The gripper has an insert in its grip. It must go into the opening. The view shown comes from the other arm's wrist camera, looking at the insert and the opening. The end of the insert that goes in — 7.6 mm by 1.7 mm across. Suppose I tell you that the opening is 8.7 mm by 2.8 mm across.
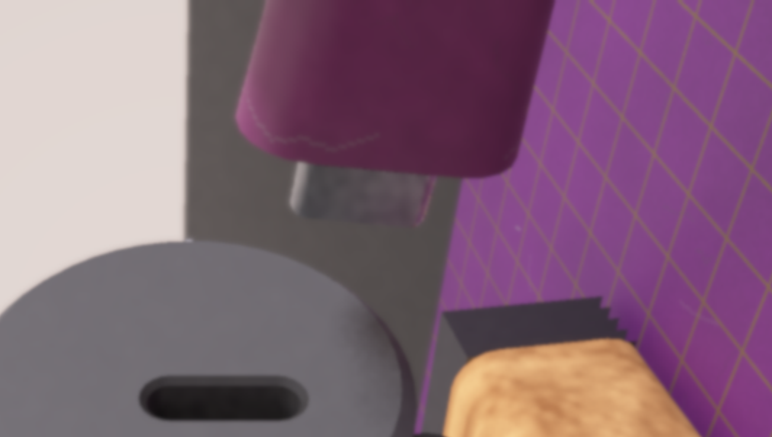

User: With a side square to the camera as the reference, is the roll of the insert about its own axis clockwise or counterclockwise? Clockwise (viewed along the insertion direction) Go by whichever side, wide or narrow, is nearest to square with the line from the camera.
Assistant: counterclockwise

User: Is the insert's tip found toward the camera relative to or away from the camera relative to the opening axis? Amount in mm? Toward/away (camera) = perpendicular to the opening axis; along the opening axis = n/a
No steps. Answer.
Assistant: away, 7.8 mm

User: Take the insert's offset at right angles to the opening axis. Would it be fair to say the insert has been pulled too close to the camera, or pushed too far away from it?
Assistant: pushed

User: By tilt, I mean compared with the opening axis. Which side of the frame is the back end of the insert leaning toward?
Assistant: Right

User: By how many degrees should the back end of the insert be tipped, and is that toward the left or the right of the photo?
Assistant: 6°, toward the left.

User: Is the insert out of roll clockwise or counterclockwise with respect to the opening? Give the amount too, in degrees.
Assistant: 0°
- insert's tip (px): [356, 214]
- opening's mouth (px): [223, 397]
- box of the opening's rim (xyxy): [146, 380, 301, 415]
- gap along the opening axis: 7.5 mm
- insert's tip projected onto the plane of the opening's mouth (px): [344, 314]
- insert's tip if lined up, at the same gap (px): [226, 295]
